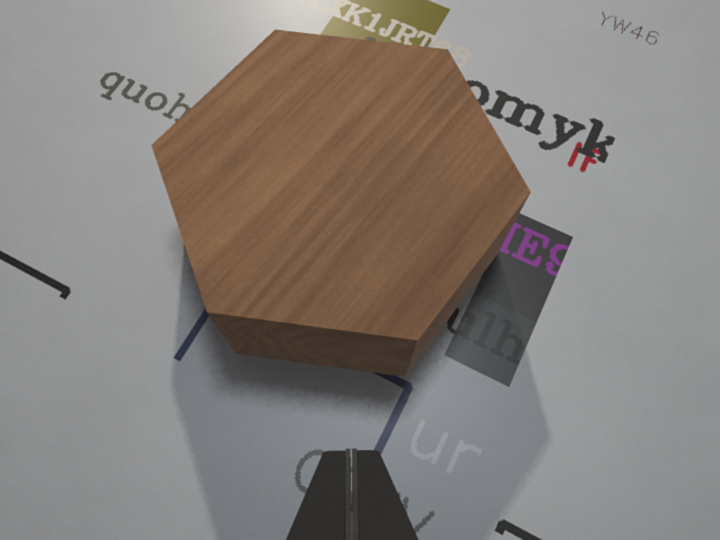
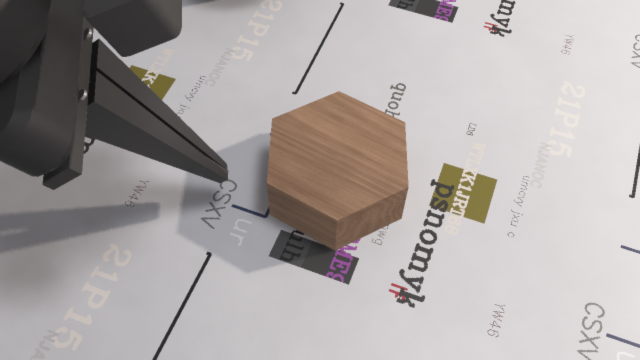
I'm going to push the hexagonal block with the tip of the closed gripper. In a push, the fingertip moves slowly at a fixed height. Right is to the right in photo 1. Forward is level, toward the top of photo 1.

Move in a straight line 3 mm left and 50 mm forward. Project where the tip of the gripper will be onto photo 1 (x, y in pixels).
(337, 224)

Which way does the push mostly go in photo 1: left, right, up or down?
up

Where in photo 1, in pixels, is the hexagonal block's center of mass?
(340, 203)

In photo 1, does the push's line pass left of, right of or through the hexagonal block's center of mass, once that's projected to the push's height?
Through it

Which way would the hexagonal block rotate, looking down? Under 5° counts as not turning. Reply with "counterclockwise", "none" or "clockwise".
none

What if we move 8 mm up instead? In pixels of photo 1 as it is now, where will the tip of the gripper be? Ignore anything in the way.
(351, 455)

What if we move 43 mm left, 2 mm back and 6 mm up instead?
(114, 469)

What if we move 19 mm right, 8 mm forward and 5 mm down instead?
(444, 421)
